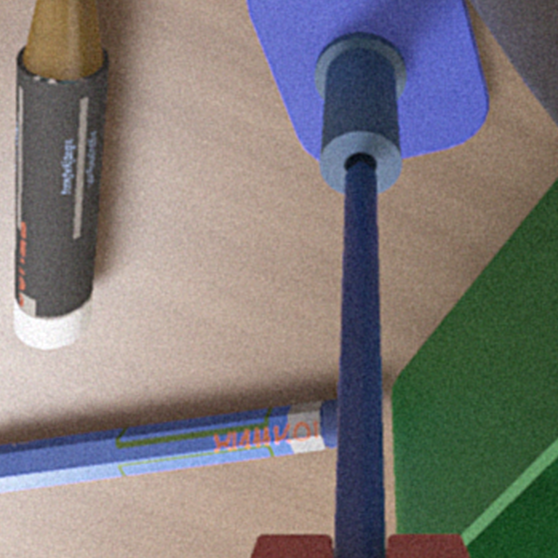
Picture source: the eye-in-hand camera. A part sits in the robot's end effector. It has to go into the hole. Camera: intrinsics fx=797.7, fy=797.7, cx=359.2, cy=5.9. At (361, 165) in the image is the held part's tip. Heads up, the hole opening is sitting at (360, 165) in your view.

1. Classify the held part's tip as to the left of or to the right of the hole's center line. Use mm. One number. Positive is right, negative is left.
+0.1

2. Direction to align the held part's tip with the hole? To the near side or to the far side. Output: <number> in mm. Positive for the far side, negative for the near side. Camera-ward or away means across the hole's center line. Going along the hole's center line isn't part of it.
0.0

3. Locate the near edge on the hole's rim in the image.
(360, 151)

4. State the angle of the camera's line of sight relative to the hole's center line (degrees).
39°

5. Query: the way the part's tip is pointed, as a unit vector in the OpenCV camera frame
[0.00, -0.47, 0.88]

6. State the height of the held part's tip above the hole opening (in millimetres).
0.2 mm

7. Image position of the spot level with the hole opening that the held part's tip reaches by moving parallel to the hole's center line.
(361, 165)
